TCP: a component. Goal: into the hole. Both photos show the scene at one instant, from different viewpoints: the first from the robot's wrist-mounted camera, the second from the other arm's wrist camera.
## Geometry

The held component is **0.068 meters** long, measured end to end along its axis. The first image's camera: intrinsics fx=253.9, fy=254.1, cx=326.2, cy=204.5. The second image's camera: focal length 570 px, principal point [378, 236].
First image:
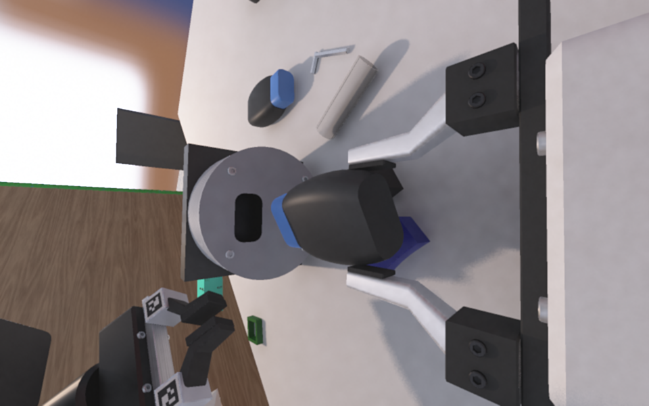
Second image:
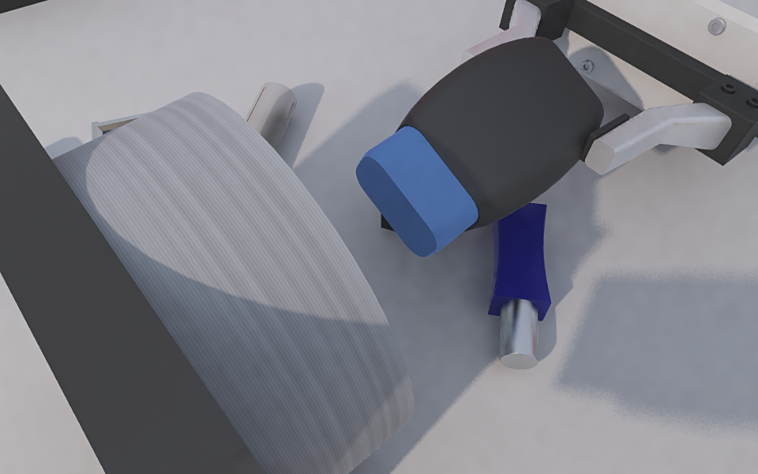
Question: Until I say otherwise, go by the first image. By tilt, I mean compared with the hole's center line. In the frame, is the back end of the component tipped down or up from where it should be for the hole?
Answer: up
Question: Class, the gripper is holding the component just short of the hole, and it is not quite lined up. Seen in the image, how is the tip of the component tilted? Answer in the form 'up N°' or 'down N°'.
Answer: down 3°
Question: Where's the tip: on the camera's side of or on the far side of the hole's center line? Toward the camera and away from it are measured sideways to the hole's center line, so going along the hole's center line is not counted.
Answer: Far side
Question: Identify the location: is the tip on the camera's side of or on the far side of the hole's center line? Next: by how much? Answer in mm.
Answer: Far side, 13 mm
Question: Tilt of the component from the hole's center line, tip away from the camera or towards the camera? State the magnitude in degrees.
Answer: 0 deg
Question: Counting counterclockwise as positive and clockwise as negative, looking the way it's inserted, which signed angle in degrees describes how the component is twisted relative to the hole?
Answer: 26°
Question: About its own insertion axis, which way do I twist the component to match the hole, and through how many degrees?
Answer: Clockwise, through 26 degrees.
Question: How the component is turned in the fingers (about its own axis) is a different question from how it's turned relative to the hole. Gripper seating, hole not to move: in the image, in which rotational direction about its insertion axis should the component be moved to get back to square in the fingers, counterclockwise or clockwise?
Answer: Clockwise
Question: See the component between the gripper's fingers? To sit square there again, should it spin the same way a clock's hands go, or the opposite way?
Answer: It should spin the same way as a clock's hands, by 26°.
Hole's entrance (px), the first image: [248, 217]
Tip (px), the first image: [289, 220]
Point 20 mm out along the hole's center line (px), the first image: [262, 218]
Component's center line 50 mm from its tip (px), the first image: [349, 217]
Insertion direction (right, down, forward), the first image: [-0.63, 0.02, 0.78]
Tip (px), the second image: [394, 208]
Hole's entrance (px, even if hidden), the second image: [287, 239]
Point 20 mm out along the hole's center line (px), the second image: [360, 193]
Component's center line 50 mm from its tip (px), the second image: [521, 115]
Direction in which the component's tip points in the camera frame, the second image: [-0.74, 0.55, -0.39]
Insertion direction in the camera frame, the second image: [-0.77, 0.52, -0.38]
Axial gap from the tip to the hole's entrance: 30 mm
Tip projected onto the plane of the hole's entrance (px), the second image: [296, 272]
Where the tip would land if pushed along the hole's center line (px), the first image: [266, 218]
